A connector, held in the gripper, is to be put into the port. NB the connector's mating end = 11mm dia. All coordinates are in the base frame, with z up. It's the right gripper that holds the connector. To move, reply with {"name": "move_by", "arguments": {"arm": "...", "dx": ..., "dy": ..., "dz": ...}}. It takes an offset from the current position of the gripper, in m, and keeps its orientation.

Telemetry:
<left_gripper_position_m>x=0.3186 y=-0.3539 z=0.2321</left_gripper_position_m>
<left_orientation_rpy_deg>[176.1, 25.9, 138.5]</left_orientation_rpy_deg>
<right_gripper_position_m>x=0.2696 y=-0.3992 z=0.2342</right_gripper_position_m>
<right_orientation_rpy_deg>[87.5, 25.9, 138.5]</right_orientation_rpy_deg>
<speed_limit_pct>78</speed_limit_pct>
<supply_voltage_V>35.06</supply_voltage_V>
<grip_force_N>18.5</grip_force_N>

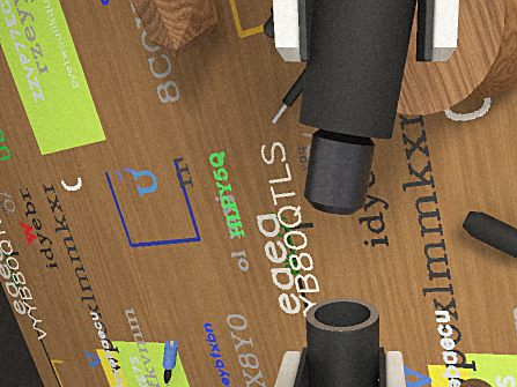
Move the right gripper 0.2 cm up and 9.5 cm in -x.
{"name": "move_by", "arguments": {"arm": "right", "dx": -0.0950, "dy": 0.0000, "dz": 0.0020}}
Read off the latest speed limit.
78%
